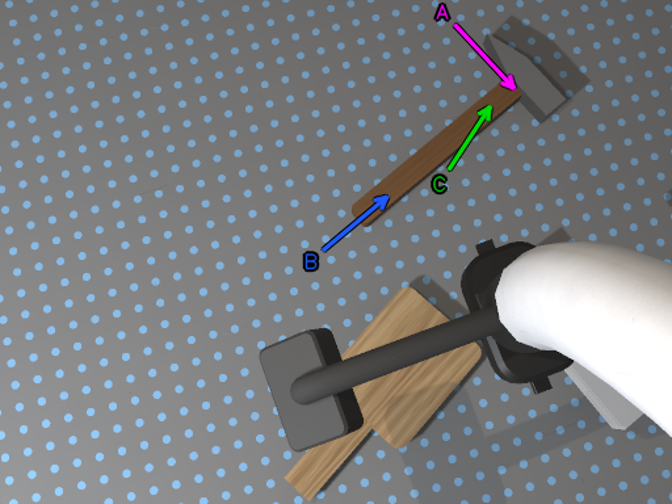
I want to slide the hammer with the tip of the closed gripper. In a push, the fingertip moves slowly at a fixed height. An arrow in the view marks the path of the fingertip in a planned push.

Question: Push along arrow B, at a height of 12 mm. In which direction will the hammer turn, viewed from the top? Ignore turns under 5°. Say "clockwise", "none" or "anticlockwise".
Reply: none
